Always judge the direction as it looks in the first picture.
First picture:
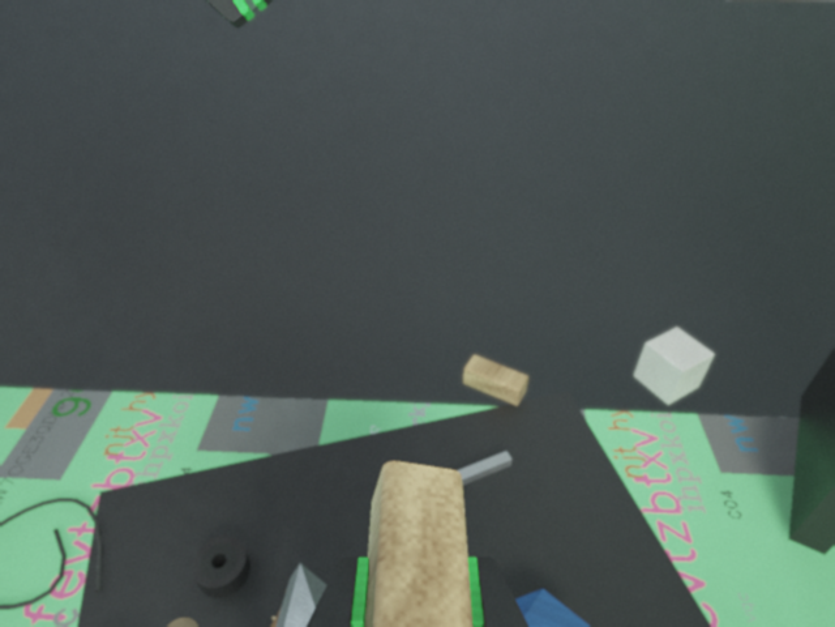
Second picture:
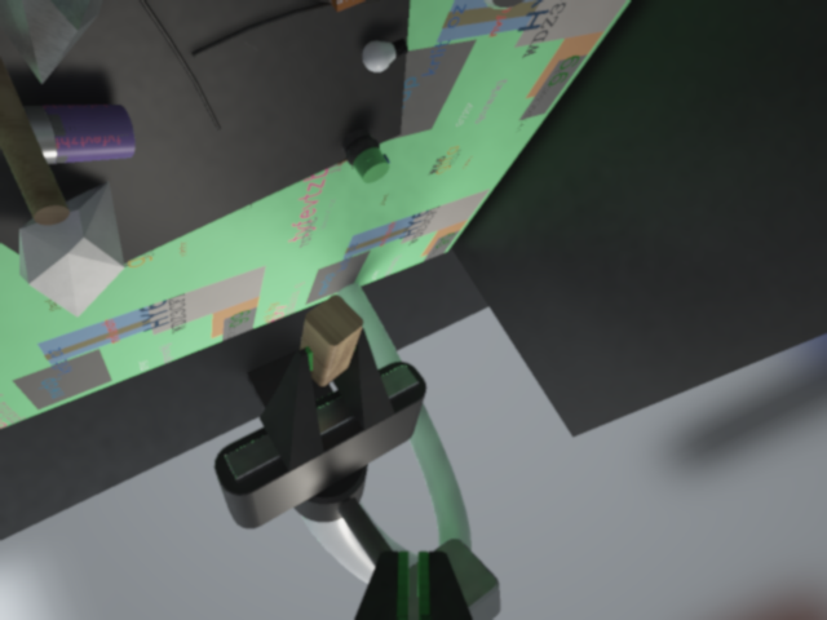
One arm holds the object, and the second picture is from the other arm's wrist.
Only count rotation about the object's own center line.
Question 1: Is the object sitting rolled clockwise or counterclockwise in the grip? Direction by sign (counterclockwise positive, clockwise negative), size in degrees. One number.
-13
